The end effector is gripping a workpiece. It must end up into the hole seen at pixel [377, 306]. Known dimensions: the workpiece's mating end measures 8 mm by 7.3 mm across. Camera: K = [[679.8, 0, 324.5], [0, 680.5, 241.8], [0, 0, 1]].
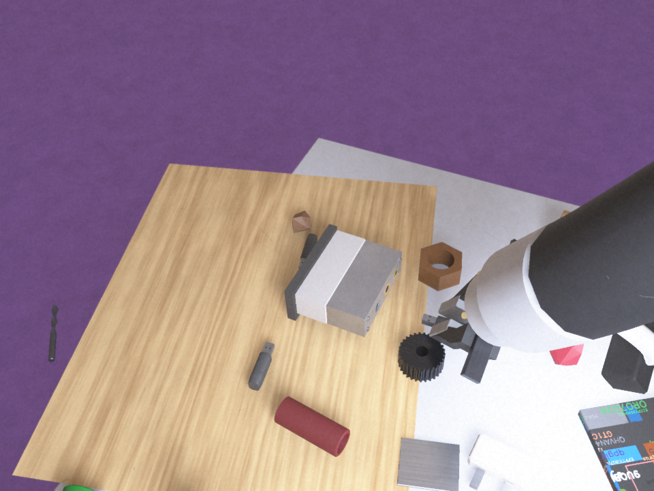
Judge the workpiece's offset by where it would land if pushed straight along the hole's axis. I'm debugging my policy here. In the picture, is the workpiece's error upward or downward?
Upward
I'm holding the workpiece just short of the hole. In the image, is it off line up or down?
up
